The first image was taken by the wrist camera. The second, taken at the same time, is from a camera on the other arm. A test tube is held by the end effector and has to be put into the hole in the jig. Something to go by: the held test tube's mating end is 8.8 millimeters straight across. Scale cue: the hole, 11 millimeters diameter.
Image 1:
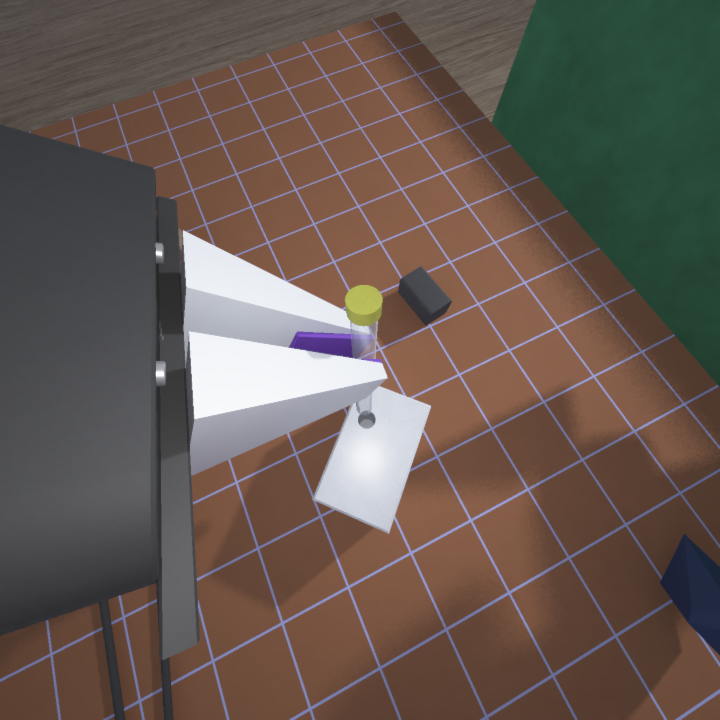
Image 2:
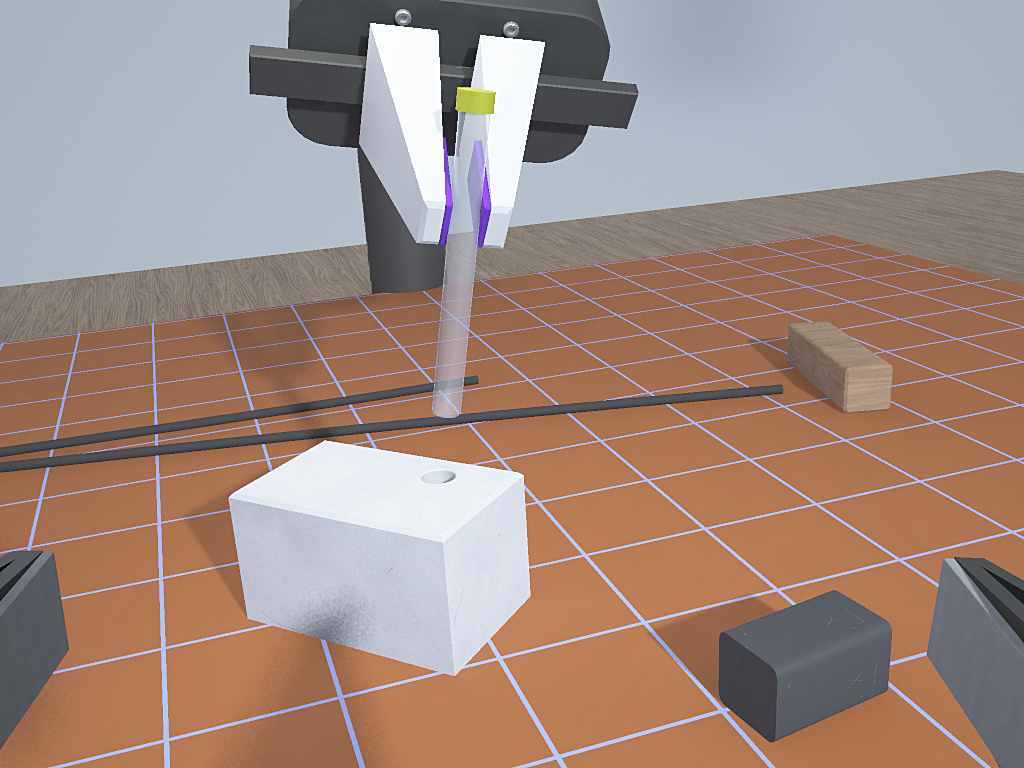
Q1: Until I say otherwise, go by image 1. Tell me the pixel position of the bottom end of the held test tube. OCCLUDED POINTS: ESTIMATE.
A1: [364, 408]
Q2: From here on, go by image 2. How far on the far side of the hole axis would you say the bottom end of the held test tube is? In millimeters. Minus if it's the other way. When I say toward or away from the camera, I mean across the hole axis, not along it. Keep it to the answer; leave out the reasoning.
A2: 0.4
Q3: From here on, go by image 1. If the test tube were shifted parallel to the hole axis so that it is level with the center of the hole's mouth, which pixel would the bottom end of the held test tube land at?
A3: [364, 413]
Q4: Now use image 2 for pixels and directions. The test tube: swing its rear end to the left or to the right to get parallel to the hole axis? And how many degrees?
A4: Left, 9 degrees
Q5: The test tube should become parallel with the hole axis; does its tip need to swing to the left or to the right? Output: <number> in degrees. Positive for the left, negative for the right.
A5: -9
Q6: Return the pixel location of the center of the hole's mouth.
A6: [438, 476]
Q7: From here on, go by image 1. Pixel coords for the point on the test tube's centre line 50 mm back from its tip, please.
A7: [364, 370]
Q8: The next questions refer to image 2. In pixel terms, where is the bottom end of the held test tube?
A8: [446, 412]
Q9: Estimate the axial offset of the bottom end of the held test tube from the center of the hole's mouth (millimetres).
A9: 20.6 mm
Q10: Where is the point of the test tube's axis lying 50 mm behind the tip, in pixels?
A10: [461, 254]
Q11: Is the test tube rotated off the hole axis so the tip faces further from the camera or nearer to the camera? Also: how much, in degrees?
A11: Further, 3 degrees
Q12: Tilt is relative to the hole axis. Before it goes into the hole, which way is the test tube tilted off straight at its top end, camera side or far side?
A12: Camera side
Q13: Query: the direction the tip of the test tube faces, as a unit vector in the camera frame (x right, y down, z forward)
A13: [-0.11, 0.93, 0.35]
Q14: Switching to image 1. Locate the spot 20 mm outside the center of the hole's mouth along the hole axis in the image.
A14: [366, 415]
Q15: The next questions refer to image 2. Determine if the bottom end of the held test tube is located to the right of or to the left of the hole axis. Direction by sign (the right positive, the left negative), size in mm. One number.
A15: 4.1
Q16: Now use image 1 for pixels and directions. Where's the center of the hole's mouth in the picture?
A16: [366, 419]
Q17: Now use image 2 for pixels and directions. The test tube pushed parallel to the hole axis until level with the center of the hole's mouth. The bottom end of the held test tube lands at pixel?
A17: [451, 474]
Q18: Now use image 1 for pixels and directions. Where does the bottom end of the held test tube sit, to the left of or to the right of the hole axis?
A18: Left
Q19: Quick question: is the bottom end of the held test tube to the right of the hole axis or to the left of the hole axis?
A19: Left
